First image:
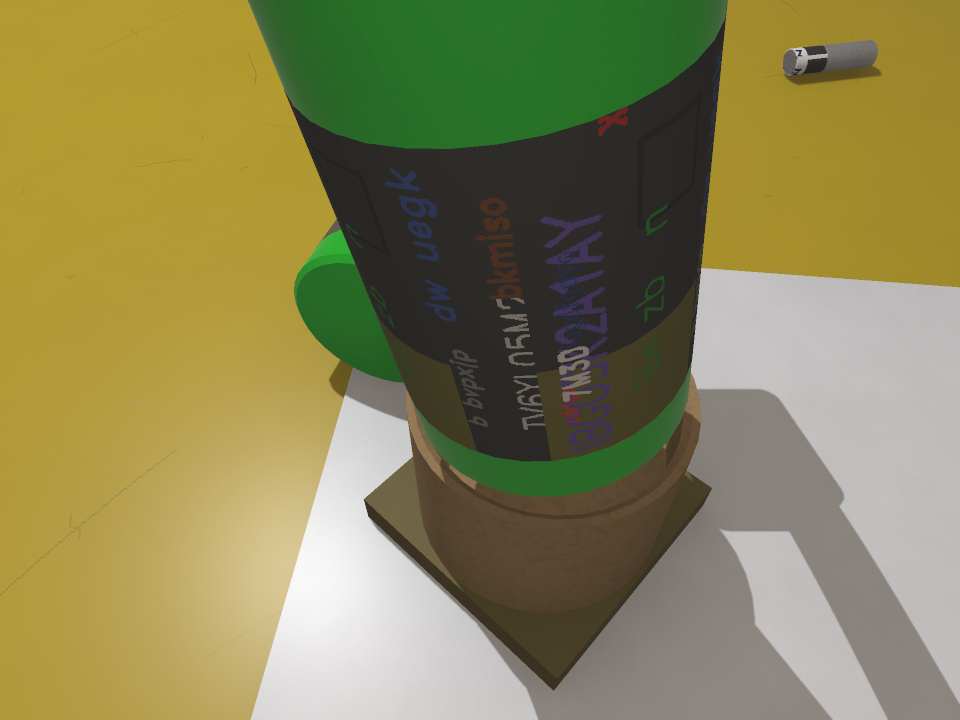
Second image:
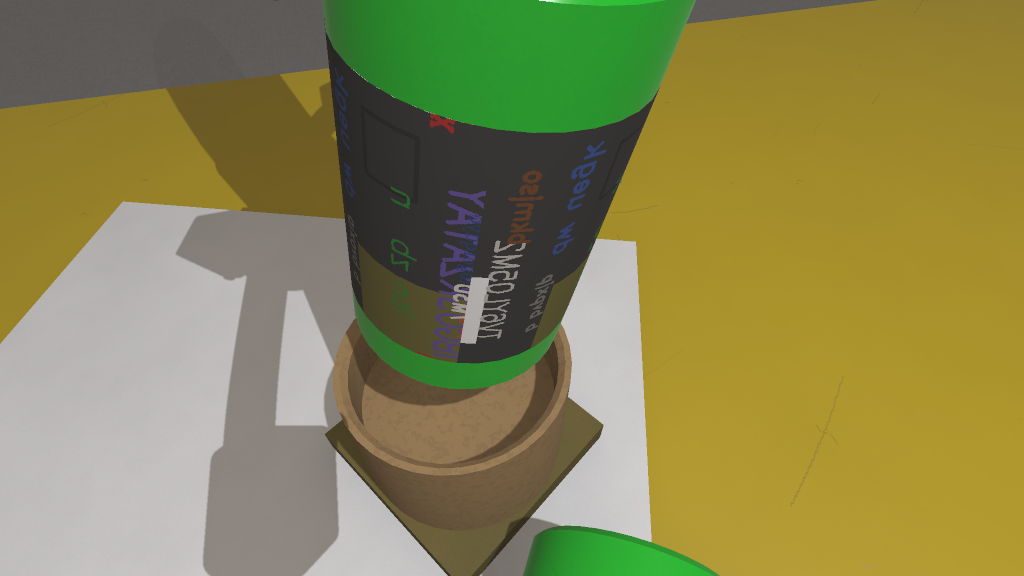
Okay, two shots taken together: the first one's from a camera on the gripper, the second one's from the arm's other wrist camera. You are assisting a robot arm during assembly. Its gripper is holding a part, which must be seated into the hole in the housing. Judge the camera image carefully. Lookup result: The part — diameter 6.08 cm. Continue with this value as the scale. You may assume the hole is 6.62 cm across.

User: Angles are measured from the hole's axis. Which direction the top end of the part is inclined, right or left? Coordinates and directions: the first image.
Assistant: It is inclined to the left.

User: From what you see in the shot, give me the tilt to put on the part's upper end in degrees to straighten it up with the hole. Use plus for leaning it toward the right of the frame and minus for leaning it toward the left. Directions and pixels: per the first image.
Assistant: 10°

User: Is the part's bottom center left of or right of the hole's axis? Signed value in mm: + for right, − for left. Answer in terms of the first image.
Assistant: -1

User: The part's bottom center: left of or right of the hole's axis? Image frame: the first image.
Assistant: Left

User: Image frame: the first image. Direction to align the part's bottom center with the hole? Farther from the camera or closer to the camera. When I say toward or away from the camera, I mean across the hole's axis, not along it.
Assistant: Farther
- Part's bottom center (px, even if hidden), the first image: (549, 380)
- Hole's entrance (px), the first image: (552, 392)
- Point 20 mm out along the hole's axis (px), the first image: (559, 341)
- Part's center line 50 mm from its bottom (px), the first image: (522, 204)
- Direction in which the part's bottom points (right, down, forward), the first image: [0.17, 0.63, 0.76]
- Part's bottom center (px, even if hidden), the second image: (459, 301)
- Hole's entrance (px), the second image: (453, 357)
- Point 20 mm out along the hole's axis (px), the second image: (447, 320)
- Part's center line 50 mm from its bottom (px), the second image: (479, 169)
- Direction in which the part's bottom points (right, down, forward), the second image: [-0.17, 0.62, 0.77]
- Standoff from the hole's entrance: 17 mm
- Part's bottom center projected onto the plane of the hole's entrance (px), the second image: (463, 333)
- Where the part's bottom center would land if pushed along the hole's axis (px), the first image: (544, 423)
